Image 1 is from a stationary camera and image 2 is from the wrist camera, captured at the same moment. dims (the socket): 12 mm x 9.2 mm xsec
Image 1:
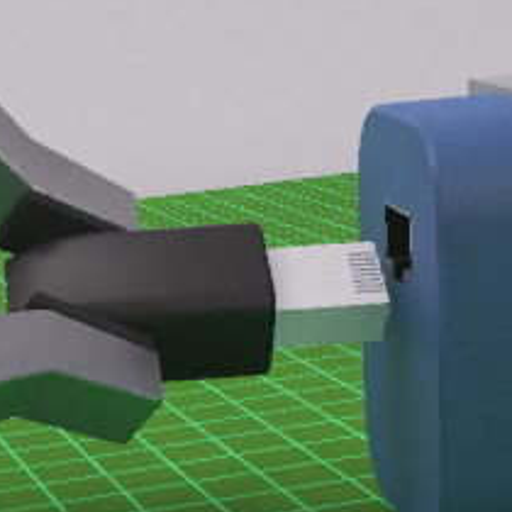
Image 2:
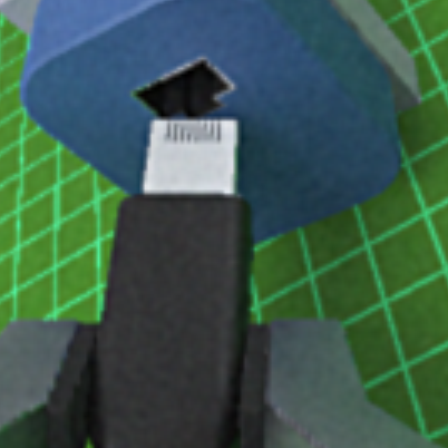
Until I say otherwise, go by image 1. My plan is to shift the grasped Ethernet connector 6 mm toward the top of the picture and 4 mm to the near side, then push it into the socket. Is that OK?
Not yet. Roll the grasped Ethernet connector 32 degrees counterclockwise, as seen from its tail end. Then make that move, and slide it straight in.
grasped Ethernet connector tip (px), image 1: [380, 290]
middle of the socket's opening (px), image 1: [398, 238]
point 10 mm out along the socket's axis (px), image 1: [320, 246]
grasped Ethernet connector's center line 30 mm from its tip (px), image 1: [149, 306]
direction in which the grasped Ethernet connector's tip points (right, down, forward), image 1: [1.00, -0.07, 0.01]
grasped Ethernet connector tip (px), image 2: [196, 134]
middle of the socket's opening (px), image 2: [182, 90]
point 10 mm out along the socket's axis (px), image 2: [179, 147]
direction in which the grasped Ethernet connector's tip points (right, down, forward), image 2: [0.00, -0.69, 0.72]
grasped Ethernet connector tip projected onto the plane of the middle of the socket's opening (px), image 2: [196, 124]
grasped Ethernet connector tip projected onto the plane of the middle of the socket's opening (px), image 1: [394, 289]

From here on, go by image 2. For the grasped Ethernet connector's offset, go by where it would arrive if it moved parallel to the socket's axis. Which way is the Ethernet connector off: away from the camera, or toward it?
away

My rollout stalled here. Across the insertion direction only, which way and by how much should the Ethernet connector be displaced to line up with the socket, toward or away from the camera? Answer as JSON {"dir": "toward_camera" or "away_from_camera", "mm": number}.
{"dir": "toward_camera", "mm": 7}

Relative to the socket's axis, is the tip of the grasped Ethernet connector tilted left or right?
right
